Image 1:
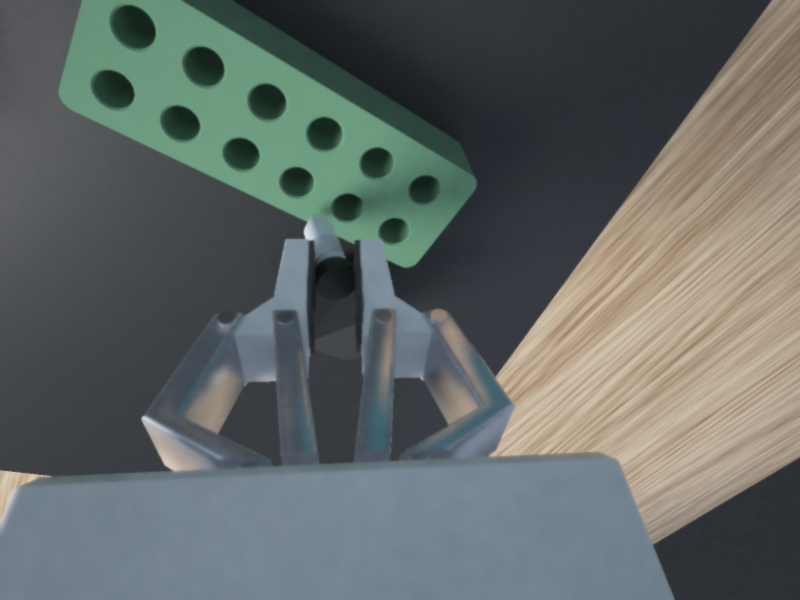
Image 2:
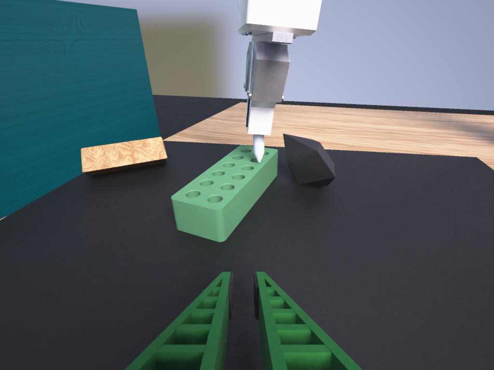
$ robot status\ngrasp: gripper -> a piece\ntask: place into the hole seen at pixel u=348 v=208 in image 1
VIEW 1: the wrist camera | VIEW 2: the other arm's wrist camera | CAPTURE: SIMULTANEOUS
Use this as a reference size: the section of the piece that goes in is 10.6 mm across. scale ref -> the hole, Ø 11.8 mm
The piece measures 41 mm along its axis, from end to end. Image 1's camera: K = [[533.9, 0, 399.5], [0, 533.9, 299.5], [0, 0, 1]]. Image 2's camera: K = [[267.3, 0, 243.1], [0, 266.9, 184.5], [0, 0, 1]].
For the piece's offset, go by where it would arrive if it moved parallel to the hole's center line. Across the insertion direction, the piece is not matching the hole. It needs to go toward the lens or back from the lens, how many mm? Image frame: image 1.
Toward the lens, 2 mm.

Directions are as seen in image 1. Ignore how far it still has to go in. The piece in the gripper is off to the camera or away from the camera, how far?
Away from the camera, 2 mm.

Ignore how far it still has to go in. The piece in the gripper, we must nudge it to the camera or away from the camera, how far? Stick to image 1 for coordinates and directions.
To the camera, 2 mm.

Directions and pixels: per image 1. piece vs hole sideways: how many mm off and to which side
12 mm, left

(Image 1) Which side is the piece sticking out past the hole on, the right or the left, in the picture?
left

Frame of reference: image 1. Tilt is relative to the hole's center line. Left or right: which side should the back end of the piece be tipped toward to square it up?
Left
